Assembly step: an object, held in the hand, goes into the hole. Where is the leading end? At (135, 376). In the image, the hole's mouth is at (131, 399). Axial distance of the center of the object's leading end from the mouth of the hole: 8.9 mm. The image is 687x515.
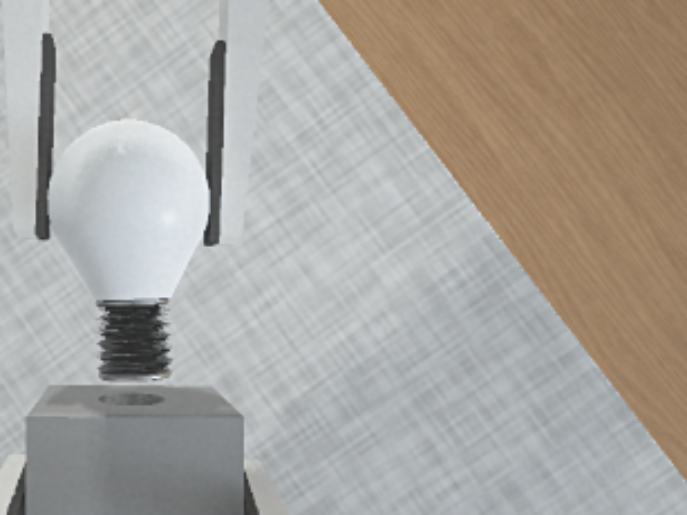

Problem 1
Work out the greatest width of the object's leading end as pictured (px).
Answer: 70
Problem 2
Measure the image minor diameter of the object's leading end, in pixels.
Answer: 10
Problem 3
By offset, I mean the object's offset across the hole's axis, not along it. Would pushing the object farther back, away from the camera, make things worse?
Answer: No
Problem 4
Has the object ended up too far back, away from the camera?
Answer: No
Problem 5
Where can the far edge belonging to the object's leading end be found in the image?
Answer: (135, 371)
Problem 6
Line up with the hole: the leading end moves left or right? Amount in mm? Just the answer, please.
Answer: 1 mm left
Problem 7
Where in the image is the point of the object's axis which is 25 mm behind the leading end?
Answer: (130, 262)
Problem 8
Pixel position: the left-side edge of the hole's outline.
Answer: (98, 398)
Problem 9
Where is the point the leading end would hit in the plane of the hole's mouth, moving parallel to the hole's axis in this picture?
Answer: (135, 417)
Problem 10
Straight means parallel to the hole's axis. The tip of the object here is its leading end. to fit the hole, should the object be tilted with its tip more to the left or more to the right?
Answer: left
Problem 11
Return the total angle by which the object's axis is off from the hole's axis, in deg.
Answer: 3
